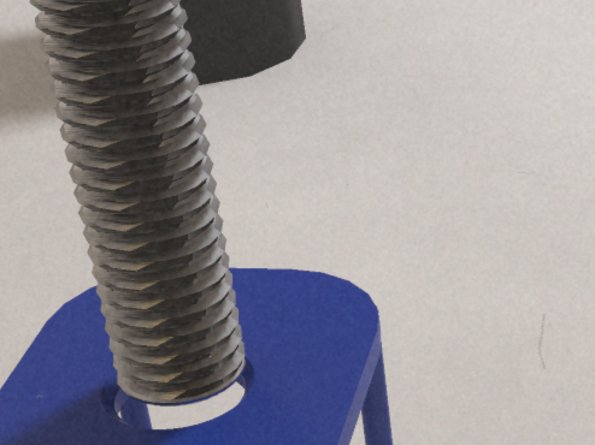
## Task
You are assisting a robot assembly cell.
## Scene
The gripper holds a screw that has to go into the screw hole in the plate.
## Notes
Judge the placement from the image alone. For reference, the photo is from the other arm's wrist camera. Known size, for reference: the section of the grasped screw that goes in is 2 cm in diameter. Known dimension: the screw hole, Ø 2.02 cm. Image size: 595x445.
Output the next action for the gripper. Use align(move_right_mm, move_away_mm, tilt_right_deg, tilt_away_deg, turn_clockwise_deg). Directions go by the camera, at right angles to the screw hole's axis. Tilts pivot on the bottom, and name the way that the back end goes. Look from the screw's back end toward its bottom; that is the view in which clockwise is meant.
align(-1.1, -0.7, 0, 0, 0)
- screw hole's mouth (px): [178, 384]
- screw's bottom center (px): [183, 372]
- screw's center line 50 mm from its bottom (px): [122, 71]
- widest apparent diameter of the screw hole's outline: 133 px
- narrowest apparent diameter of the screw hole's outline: 70 px
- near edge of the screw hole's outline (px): [185, 420]
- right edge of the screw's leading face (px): [241, 361]
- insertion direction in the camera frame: [0.03, 0.83, 0.56]
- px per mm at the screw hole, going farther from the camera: 3.5
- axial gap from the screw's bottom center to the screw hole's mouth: 0.15 cm
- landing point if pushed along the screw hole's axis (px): [184, 380]
